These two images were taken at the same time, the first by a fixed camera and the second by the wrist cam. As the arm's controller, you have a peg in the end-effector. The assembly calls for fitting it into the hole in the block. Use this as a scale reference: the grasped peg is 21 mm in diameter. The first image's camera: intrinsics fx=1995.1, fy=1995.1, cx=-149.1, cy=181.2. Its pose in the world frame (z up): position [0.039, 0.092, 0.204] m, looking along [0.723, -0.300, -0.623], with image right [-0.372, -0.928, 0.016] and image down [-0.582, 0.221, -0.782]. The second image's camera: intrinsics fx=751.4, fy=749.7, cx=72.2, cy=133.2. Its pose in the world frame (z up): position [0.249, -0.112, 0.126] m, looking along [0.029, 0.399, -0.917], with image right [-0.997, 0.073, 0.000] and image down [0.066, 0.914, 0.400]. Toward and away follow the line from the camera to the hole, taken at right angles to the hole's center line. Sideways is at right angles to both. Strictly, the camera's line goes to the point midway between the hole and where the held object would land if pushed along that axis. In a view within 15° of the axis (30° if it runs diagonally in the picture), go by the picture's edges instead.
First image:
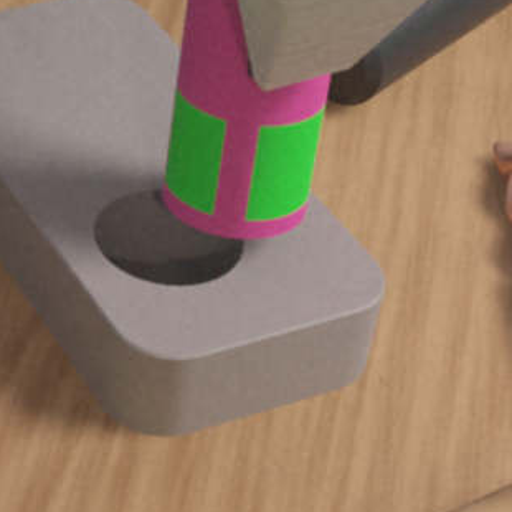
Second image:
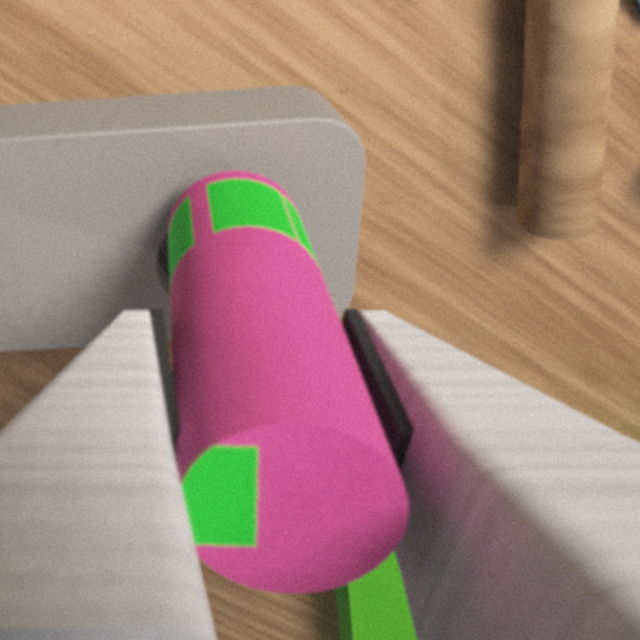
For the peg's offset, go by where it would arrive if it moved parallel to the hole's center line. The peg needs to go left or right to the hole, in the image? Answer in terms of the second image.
Left

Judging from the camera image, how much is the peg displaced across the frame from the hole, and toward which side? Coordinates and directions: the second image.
4 mm toward the right

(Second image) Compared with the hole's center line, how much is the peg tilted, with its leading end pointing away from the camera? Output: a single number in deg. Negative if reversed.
4.5

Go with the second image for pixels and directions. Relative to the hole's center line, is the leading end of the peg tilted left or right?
right

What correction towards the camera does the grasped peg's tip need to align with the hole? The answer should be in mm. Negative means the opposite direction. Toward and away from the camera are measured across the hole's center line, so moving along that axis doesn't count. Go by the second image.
-9

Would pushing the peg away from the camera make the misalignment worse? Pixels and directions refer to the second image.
No
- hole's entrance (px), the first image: (168, 236)
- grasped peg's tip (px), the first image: (234, 199)
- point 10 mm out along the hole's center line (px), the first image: (176, 183)
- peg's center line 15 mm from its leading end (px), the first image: (247, 110)
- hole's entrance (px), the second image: (219, 262)
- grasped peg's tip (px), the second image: (233, 229)
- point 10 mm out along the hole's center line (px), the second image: (230, 296)
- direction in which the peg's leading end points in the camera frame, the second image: [0.10, -0.36, 0.93]
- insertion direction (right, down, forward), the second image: [0.00, -0.40, 0.92]
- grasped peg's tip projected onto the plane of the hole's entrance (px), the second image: (227, 213)
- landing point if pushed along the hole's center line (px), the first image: (229, 226)
